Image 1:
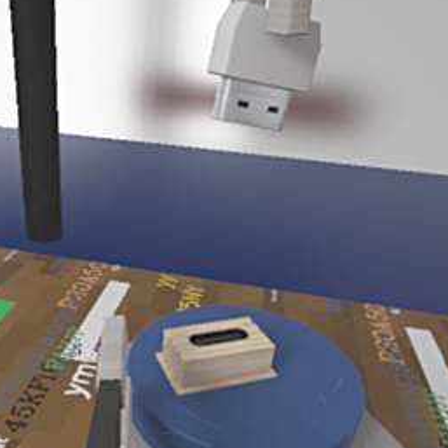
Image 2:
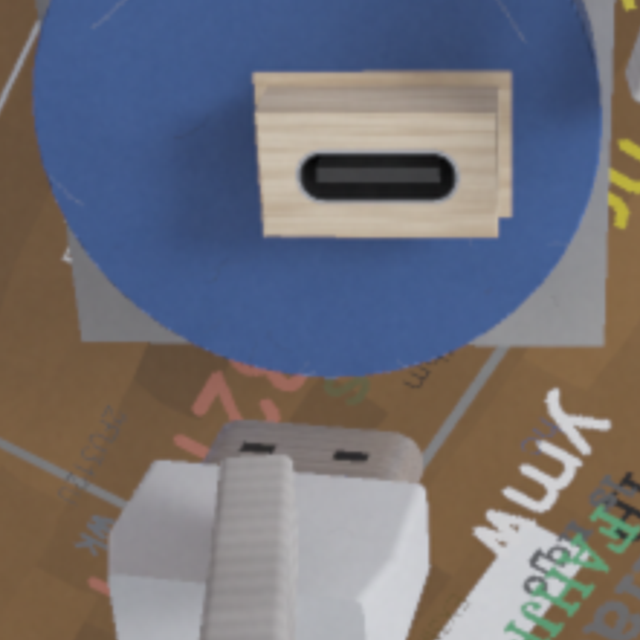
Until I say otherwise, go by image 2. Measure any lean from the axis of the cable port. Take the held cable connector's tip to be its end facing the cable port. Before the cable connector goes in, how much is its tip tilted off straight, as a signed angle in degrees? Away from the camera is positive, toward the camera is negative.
-4°
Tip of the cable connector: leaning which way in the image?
Right
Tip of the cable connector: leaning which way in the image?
Right
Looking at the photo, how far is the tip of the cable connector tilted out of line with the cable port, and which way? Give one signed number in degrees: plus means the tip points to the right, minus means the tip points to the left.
8°
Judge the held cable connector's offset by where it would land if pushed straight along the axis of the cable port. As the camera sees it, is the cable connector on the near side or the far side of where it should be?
the far side
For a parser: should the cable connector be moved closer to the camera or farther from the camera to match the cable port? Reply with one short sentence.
It should be moved closer to the camera.
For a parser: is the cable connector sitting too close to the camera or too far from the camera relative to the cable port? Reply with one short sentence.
It is too far from the camera.
